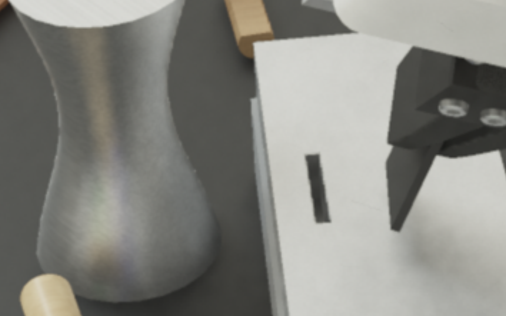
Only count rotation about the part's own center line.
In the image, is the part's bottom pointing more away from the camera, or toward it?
away
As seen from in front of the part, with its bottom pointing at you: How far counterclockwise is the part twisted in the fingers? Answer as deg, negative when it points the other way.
4.6
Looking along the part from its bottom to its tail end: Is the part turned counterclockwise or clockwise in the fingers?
counterclockwise
